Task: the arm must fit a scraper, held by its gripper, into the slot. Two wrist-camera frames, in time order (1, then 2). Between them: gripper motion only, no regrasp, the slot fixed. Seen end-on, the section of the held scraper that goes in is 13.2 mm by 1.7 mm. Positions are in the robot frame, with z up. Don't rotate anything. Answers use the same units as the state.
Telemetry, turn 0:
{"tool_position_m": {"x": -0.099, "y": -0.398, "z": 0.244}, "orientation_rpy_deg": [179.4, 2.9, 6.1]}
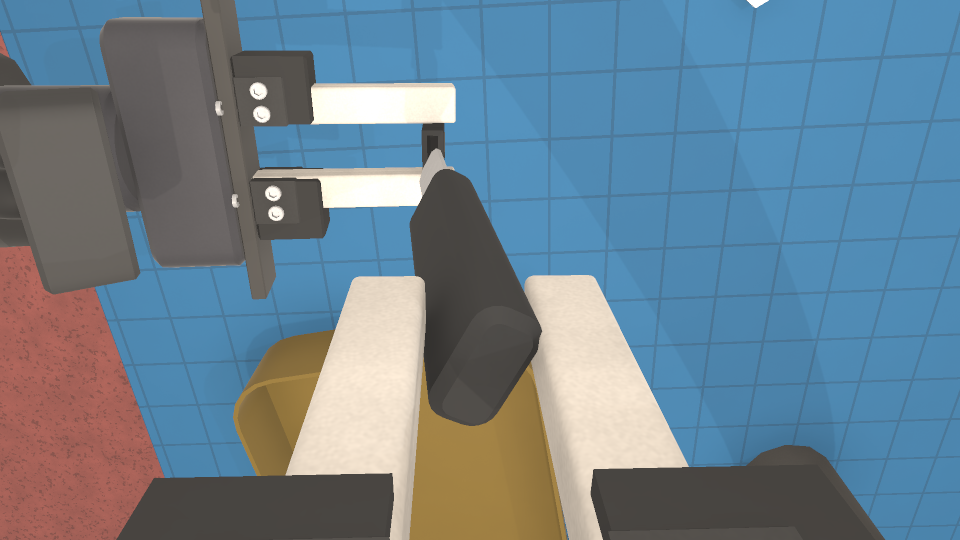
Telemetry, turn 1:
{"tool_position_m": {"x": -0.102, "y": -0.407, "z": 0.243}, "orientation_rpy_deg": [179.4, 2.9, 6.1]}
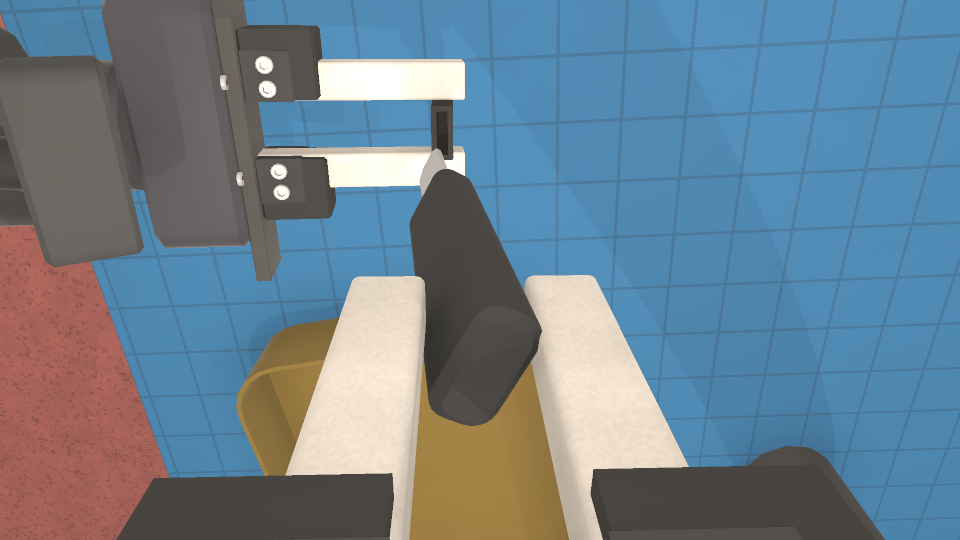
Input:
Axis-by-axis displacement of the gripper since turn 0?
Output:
{"x": -0.003, "y": -0.009, "z": -0.001}

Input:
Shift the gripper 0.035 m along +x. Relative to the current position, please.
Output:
{"x": 0.035, "y": 0.000, "z": 0.000}
